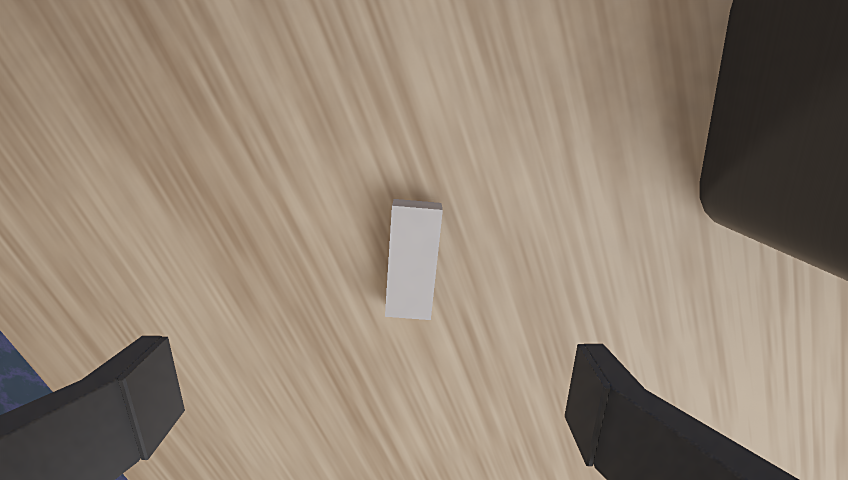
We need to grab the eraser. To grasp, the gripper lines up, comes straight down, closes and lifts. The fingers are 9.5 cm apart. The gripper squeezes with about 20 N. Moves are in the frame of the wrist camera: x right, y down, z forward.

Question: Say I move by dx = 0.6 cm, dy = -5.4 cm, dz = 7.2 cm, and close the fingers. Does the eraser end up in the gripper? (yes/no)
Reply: yes

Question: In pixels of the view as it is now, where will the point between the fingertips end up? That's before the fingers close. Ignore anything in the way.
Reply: (410, 192)

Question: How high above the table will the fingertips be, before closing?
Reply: 0.8 cm

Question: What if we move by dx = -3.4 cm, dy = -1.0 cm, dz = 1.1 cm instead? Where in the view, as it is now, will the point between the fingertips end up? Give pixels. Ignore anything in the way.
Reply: (254, 325)

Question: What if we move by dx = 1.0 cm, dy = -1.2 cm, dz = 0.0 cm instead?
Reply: (418, 327)

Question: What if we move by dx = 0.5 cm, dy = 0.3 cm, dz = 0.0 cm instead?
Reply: (394, 389)

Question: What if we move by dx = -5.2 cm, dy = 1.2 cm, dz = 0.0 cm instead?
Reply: (160, 428)
